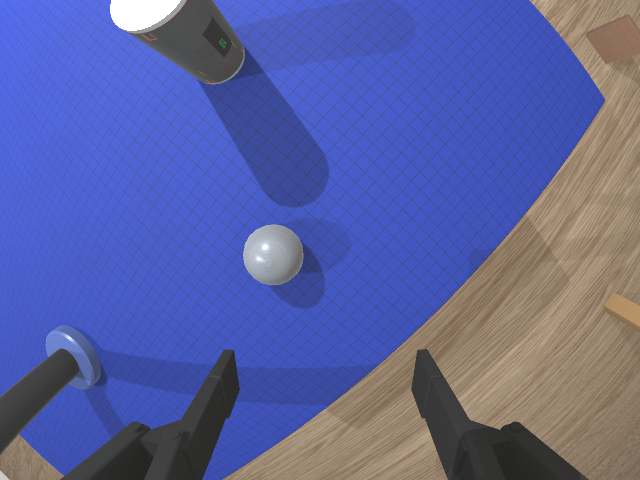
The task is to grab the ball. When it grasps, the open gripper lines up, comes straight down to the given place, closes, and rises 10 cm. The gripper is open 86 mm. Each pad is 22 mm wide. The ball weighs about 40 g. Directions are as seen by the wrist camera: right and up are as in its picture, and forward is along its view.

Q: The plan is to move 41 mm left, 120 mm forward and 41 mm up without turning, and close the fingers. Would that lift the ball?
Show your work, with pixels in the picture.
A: Open fingertips: (224, 266) and (326, 266)
Their height above the table: 31 mm
Way in: clear.
The fingers overlap it by 20 mm from their tips.
Width at the pads: 48 mm
Once gripped, the pads press on it about 10° from head-on.
Weight: about 40 g
Center of mass: (273, 254), 9 mm horizontally from the middle of where it's gripped
The pads can hold that.
Answer: Yes.

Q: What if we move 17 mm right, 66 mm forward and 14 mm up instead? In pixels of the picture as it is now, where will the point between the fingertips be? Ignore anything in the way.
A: (349, 313)

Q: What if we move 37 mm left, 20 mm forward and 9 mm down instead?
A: (256, 372)
